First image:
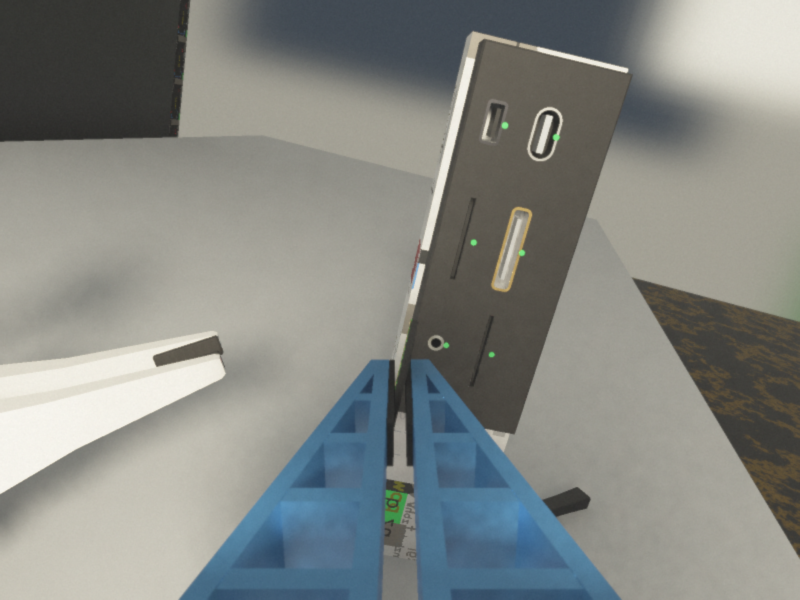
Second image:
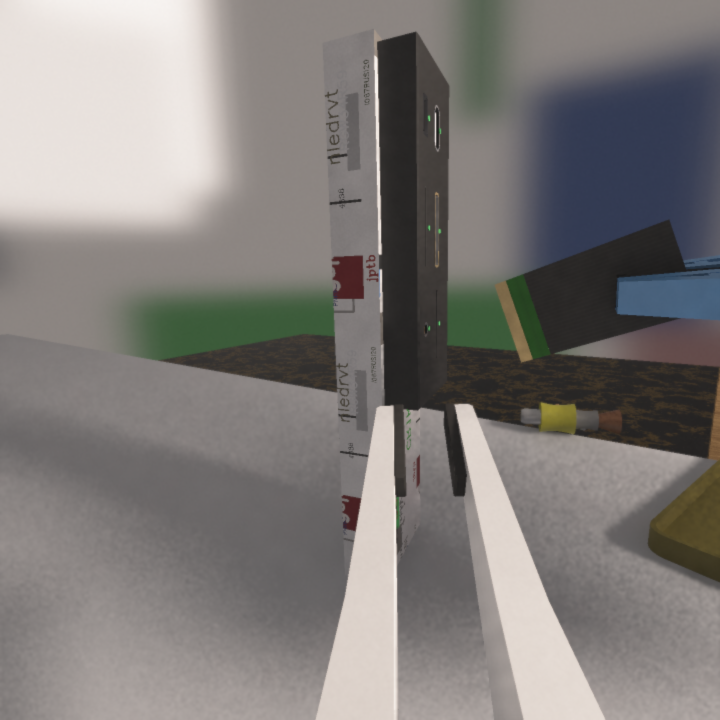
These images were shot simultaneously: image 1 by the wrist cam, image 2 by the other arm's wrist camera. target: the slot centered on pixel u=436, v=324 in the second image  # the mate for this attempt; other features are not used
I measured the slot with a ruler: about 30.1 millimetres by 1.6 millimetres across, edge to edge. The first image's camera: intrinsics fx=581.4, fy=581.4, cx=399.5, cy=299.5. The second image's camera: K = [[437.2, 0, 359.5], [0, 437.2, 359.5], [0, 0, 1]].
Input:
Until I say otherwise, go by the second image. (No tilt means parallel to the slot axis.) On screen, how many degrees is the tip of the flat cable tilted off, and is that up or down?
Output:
20°, down
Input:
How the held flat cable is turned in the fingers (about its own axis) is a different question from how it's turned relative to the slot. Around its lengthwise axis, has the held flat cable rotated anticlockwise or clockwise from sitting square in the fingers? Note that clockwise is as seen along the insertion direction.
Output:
clockwise
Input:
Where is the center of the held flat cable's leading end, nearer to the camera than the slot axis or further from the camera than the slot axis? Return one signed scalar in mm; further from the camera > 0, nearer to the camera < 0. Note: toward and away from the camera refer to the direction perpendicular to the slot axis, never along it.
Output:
-32
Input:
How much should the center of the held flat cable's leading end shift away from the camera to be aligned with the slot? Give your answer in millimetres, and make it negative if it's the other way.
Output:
+32
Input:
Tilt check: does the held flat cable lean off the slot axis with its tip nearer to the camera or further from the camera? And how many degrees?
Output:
further, 6 degrees
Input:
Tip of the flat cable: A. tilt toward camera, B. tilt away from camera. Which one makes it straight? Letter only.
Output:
A
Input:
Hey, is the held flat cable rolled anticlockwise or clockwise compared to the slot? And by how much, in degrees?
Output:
clockwise, 1 degree
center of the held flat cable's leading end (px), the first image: (401, 363)
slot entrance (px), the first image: (481, 352)
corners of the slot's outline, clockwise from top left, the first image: (489, 315), (494, 316), (473, 387), (469, 386)
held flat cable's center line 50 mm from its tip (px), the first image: (404, 381)
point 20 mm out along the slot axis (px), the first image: (488, 376)
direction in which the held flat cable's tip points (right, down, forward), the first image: [-0.01, 0.02, 1.00]
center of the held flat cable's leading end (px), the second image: (508, 323)
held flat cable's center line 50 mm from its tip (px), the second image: (674, 269)
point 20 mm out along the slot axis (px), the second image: (481, 325)
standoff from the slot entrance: 34 mm
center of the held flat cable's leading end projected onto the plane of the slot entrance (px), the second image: (415, 322)
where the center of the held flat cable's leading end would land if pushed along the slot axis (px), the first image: (401, 324)
